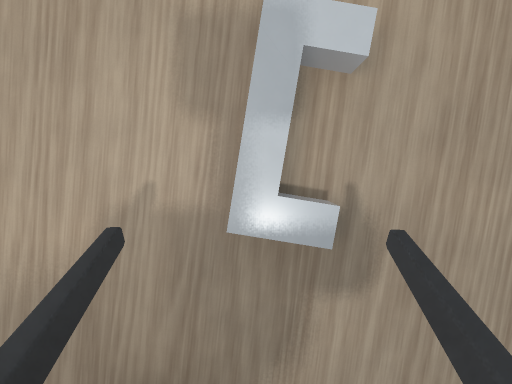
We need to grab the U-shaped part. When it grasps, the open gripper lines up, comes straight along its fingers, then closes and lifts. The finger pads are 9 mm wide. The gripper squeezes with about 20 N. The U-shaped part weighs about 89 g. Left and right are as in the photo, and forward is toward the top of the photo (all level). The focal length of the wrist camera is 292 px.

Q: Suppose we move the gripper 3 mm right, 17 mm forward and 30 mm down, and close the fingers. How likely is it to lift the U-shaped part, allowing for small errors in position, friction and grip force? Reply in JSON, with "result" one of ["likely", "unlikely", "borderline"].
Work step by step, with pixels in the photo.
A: Open fingertips: (157, 186) and (367, 188)
Their height above the table: 28 mm
Way in: clear.
Between the pads: nothing. They close 1 mm short of it.
Answer: {"result": "unlikely"}

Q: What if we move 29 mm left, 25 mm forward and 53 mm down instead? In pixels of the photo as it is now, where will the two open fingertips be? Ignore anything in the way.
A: (112, 169) and (294, 171)
